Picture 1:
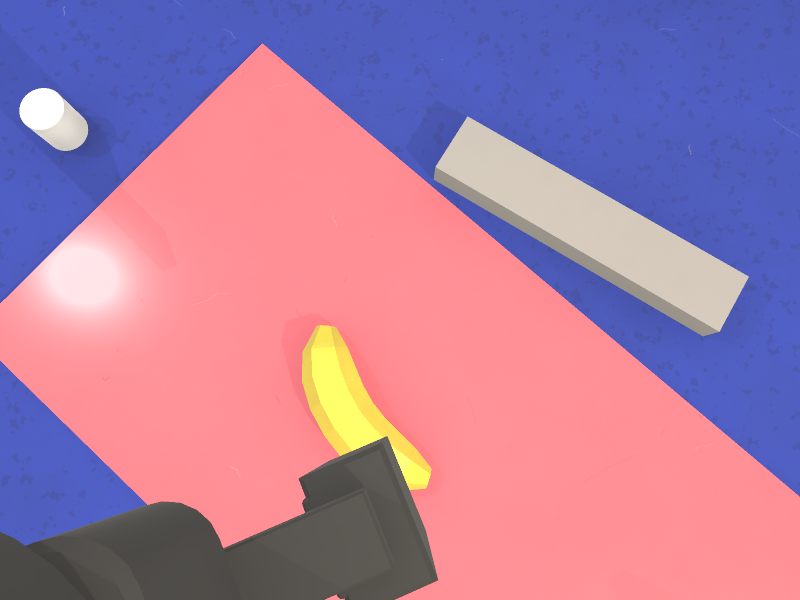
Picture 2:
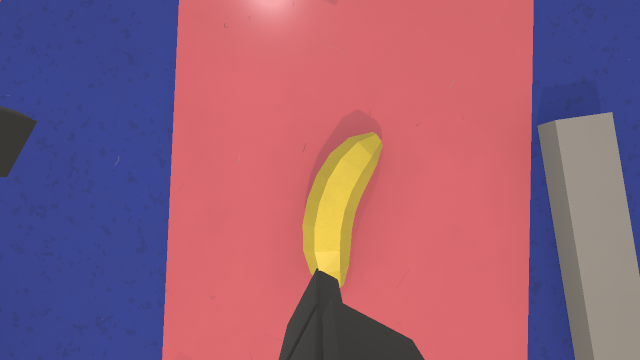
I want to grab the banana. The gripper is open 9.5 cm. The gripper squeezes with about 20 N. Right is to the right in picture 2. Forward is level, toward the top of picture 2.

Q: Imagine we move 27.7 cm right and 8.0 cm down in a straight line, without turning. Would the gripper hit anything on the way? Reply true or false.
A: false
